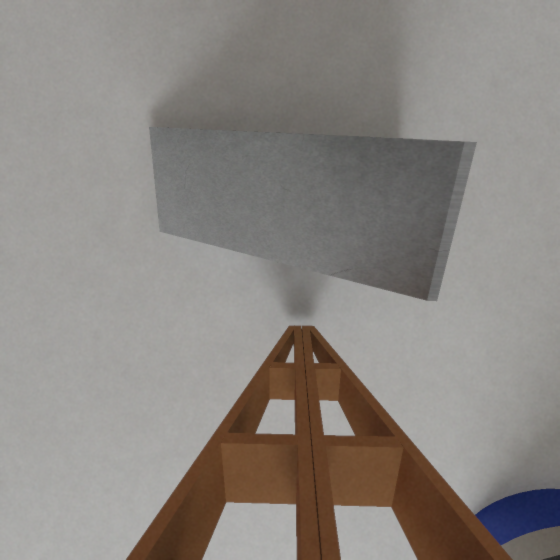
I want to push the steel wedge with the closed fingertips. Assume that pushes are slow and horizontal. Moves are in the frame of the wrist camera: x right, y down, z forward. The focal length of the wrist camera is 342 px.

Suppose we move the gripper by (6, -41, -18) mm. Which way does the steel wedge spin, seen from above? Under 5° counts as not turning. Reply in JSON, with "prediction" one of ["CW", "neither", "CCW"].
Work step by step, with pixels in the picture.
The push goes from (301, 331) to (326, 195).
In the picture, it goes mostly up.
The center of mass is at (311, 196). Projected to the push's height, it's at (308, 190).
The push's line passes right of the center of mass.
Pushing up, right of the center of mass, turns it counterclockwise.
Answer: {"prediction": "CCW"}
